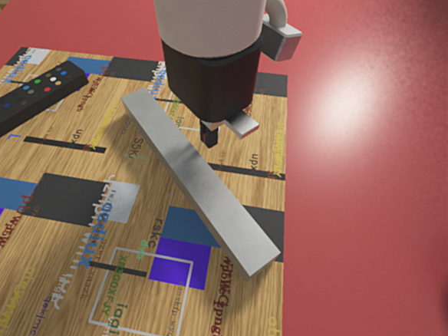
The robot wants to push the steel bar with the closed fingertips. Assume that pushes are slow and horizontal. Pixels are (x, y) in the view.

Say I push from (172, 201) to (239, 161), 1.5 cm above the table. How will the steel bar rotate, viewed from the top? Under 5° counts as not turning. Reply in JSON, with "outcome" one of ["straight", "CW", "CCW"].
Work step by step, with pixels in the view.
In the view, it goes mostly right.
The center of mass is at (186, 167).
The push's line passes below the center of mass.
Pushing right, below the center of mass, turns it counterclockwise.
Answer: {"outcome": "CCW"}
